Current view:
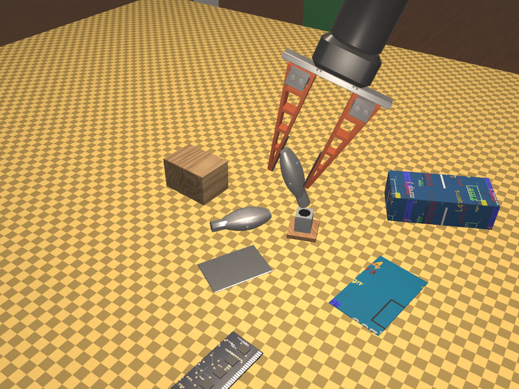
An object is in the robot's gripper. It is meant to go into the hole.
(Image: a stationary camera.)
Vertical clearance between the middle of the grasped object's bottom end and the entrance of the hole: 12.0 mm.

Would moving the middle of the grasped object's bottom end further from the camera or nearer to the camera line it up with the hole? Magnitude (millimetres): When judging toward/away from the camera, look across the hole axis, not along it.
further, 2.2 mm
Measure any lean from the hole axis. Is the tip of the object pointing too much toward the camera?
Yes
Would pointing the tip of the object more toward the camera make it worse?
Yes
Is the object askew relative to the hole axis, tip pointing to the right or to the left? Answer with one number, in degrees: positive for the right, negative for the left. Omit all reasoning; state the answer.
21
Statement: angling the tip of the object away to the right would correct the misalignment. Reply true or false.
false
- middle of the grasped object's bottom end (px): x=304, y=204
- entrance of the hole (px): x=304, y=212
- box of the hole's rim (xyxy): [298, 209, 310, 216]
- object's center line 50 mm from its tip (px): x=289, y=162
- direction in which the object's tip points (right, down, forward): [0.34, 0.81, 0.48]
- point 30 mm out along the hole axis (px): x=306, y=189
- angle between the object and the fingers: 41°
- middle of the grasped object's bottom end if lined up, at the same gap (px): x=305, y=203
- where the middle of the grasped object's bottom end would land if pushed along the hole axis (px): x=304, y=214
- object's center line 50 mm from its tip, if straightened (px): x=308, y=163
